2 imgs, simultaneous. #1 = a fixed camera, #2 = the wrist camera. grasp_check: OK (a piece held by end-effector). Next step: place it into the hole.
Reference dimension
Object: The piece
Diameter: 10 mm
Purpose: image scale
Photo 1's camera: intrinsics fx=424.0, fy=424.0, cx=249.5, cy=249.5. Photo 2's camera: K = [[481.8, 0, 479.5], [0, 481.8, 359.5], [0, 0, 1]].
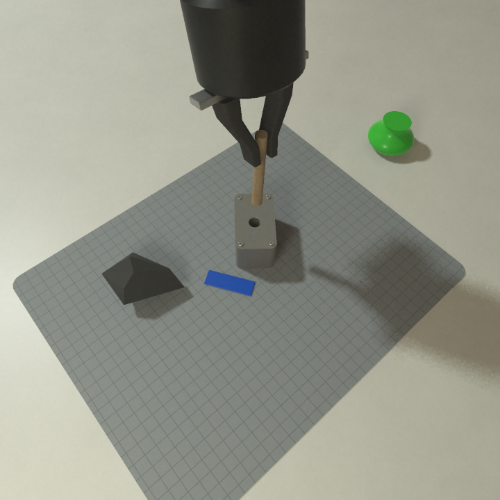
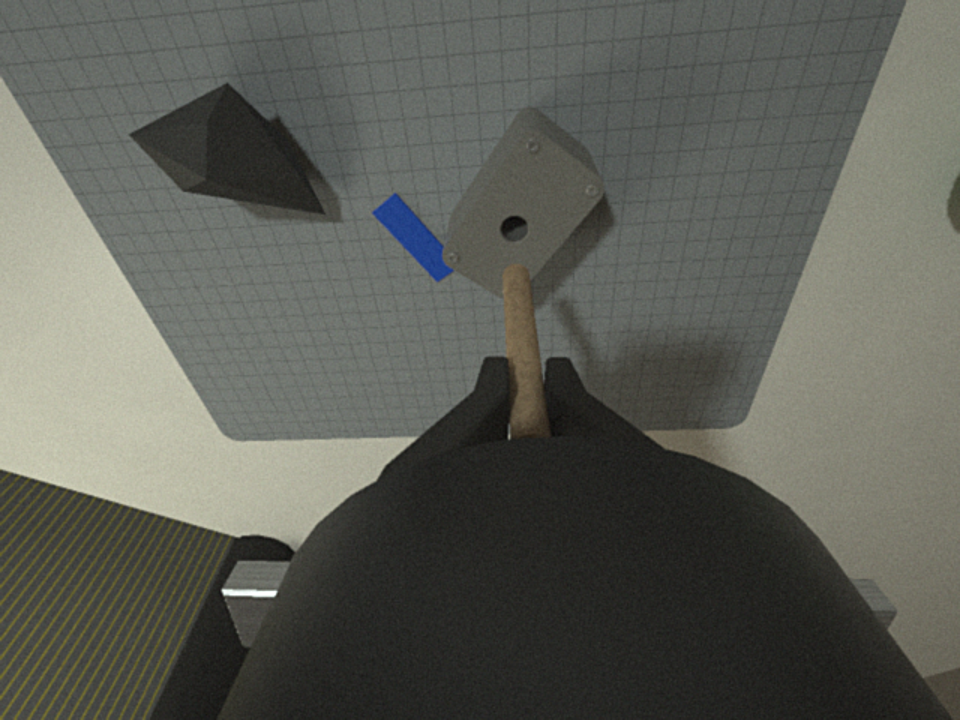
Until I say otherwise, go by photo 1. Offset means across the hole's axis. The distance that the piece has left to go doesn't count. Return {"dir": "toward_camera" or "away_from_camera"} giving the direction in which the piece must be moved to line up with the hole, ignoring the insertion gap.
{"dir": "away_from_camera"}
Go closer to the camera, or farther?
Farther.
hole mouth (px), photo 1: (254, 222)
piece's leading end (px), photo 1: (256, 202)
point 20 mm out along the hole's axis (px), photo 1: (255, 210)
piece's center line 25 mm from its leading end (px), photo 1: (258, 184)
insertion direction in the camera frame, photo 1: [-0.01, 0.51, 0.86]
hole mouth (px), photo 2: (514, 229)
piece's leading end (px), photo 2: (516, 275)
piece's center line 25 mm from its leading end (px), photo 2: (519, 311)
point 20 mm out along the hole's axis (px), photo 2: (515, 250)
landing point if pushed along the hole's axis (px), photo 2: (514, 234)
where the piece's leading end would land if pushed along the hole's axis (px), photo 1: (256, 223)
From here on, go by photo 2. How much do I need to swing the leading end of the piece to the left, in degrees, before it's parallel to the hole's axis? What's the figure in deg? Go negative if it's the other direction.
-1
